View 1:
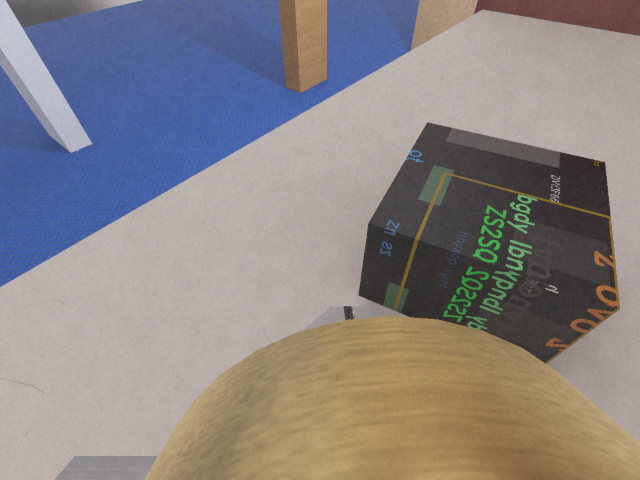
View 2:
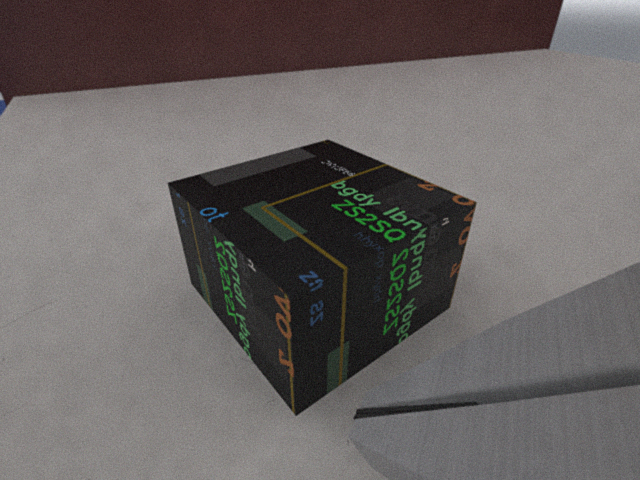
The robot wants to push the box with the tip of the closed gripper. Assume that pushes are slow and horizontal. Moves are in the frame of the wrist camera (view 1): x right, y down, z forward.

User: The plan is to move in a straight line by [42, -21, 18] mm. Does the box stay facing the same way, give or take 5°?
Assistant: Yes

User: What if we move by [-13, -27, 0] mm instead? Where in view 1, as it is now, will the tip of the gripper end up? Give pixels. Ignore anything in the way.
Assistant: [316, 254]
